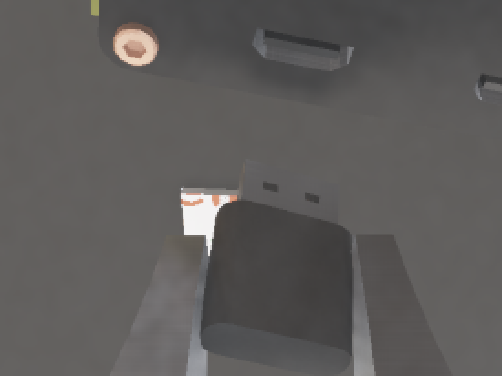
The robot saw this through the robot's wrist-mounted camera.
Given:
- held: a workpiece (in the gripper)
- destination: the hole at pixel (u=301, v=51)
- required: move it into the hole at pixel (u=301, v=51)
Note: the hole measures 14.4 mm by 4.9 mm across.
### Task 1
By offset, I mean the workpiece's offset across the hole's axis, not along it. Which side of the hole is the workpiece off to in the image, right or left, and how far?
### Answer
Left, 2 mm
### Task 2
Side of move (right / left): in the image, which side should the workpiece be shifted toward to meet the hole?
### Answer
Right
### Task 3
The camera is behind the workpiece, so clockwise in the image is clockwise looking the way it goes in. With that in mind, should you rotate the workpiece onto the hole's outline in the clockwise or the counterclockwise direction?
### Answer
Rotate it in the counterclockwise direction.
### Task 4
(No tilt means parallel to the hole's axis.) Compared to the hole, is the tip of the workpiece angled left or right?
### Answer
Right.
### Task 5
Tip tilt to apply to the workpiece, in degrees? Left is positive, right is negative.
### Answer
+2°
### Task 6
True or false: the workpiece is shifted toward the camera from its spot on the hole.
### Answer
False
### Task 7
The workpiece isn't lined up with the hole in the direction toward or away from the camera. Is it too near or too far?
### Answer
Too far
